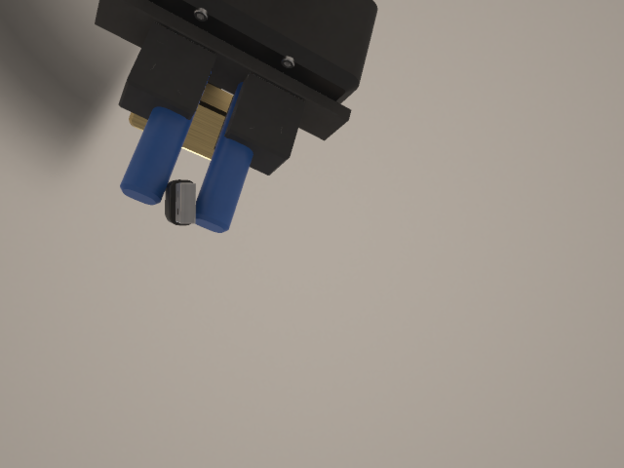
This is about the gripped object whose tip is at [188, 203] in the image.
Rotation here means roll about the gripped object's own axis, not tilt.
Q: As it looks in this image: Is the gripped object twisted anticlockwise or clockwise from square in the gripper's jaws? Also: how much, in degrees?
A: anticlockwise, 22 degrees

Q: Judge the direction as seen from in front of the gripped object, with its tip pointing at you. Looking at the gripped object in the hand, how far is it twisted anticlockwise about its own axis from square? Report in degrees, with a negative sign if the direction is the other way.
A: 22

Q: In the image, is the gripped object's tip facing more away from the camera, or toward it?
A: toward

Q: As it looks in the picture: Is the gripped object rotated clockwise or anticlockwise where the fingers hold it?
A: anticlockwise

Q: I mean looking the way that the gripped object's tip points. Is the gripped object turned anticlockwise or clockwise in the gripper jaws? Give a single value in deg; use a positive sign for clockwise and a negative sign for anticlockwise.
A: 22
